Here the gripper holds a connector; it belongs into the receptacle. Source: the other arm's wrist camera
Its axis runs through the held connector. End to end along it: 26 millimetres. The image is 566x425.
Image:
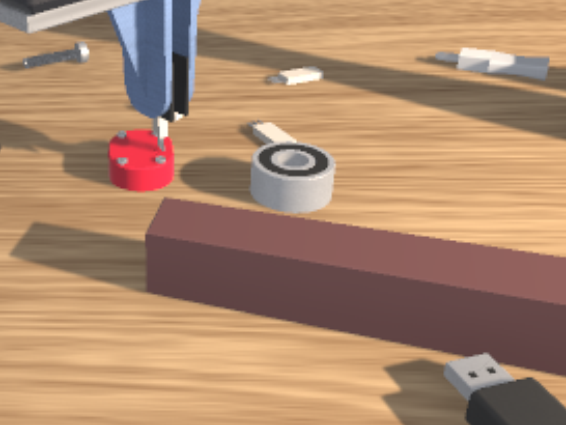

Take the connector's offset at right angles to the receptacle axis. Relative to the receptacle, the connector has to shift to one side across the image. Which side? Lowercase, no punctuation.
left

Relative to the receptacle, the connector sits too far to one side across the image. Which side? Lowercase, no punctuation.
right

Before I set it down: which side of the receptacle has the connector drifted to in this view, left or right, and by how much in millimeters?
Right, 2.3 millimeters
